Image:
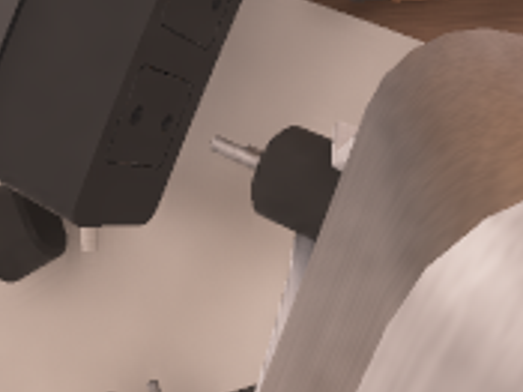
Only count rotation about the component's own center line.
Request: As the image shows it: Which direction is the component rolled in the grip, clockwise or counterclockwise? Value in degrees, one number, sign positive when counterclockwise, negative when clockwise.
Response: -17.9
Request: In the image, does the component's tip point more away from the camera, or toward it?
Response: away
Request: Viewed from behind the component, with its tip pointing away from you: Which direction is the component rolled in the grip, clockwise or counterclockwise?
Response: clockwise
